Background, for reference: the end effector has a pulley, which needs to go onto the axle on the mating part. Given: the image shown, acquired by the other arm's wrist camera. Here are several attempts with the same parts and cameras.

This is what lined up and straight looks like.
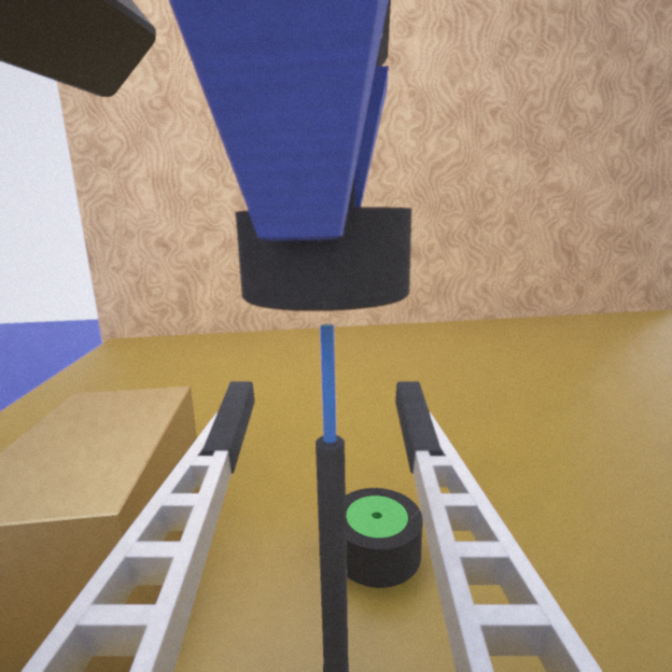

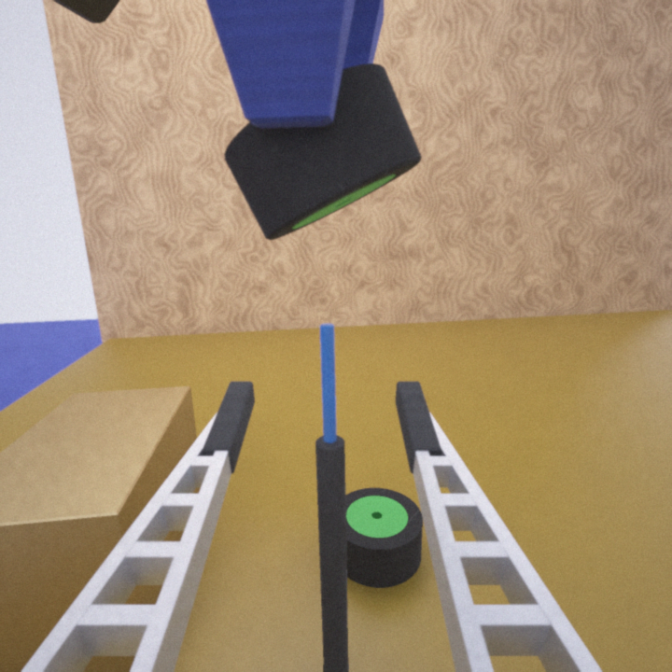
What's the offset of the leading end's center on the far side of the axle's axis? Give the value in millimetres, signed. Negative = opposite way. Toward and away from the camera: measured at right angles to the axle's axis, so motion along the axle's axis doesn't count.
2.4
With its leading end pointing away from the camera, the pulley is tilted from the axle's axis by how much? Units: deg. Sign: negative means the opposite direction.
-2
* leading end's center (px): [343, 202]
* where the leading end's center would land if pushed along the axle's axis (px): [344, 322]

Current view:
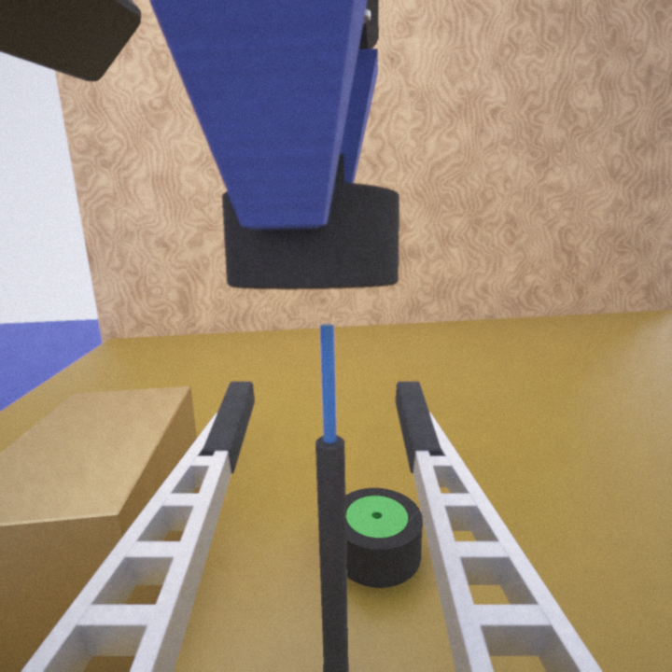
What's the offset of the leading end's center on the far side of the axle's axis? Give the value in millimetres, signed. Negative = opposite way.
-1.4
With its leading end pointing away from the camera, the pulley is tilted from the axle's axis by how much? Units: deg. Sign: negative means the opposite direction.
-5
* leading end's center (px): [313, 284]
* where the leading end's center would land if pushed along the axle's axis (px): [314, 326]

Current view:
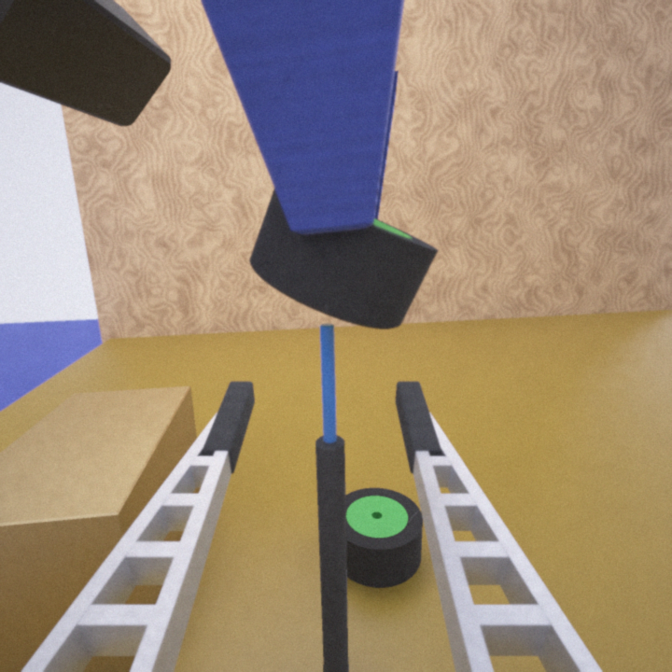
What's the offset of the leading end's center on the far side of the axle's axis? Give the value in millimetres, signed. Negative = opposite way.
2.0
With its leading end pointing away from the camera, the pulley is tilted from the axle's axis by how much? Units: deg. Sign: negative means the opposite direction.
6
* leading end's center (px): [326, 290]
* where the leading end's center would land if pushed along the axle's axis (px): [327, 322]
